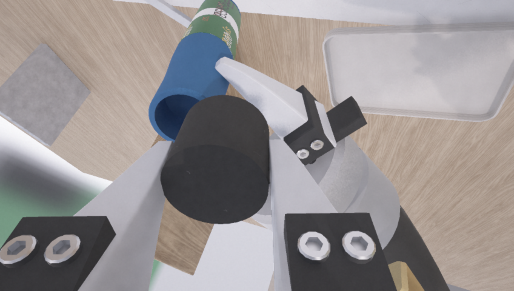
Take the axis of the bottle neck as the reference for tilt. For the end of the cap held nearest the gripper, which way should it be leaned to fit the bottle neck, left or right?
right
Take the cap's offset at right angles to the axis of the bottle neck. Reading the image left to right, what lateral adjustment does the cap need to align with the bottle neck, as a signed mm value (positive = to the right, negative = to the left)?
-17.0 mm
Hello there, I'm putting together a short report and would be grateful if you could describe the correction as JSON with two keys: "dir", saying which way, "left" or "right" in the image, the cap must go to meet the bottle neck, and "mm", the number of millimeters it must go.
{"dir": "left", "mm": 17.0}
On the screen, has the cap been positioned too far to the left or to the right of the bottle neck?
It has been positioned too far to the right.
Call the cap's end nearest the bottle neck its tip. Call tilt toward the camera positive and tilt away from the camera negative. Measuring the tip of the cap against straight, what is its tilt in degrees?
-1.9°
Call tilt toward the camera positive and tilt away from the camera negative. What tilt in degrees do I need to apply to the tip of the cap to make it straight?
+1.9°
